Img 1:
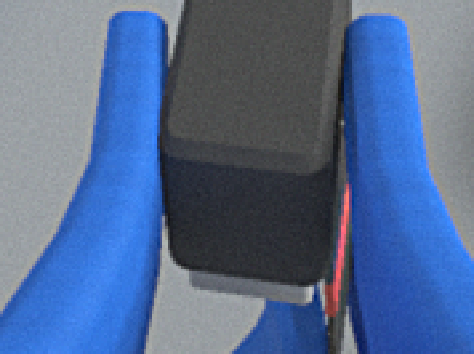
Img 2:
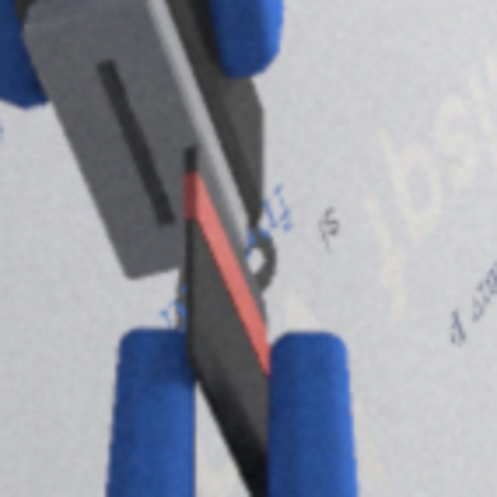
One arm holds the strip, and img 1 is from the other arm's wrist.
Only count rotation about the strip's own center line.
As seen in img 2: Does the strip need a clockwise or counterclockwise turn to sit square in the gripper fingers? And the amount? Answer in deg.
Clockwise, 20°
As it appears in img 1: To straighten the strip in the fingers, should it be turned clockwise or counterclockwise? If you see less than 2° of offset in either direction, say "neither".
Counterclockwise
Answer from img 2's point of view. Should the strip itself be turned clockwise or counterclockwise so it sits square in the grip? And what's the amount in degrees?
Clockwise, 20°
